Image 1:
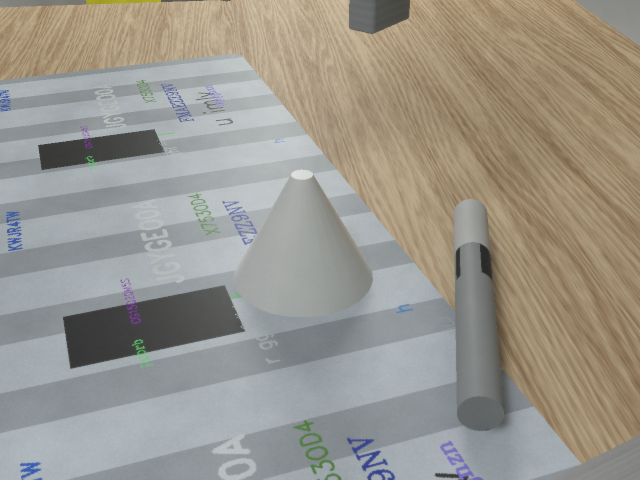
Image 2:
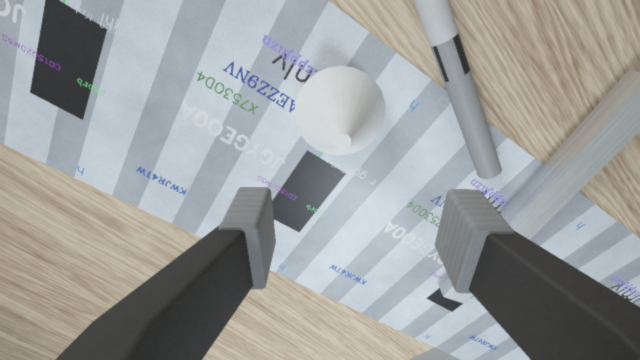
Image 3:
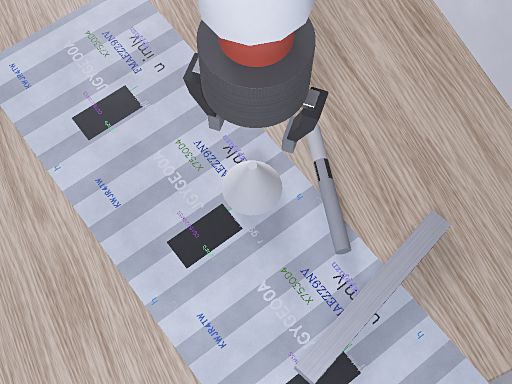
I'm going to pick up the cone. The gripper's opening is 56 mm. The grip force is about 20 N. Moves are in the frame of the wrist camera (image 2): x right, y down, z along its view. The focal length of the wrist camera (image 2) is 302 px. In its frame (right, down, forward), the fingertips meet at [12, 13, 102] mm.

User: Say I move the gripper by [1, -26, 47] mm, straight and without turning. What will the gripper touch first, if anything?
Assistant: Nothing
